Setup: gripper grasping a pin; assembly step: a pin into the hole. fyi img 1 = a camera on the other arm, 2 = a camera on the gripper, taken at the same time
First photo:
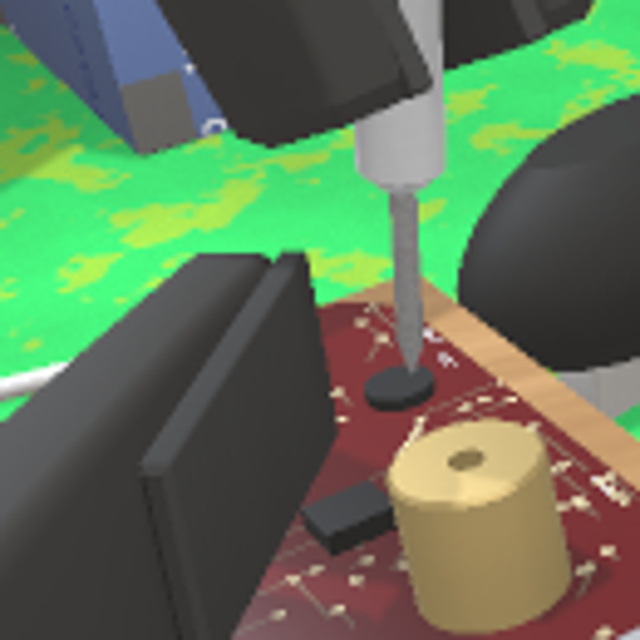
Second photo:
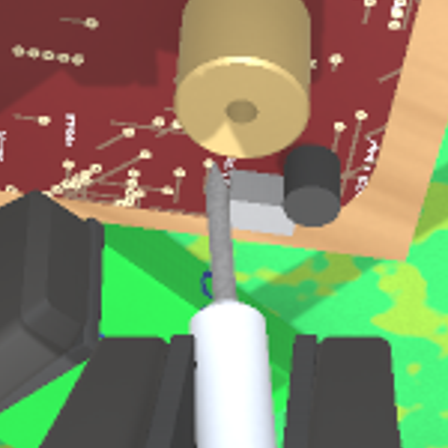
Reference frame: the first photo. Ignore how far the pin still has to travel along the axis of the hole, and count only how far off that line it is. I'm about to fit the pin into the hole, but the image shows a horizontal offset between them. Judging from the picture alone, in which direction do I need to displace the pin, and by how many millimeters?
Right, 2 mm.
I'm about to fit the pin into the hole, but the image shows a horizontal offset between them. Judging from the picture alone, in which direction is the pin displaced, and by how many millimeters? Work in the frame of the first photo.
Left, 2 mm.
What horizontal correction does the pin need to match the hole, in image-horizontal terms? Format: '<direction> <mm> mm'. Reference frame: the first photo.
right 2 mm
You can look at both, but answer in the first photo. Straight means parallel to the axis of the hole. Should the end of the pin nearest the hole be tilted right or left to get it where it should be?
right
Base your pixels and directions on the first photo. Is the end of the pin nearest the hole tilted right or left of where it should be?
left
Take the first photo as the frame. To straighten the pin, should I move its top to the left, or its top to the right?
Top to the left
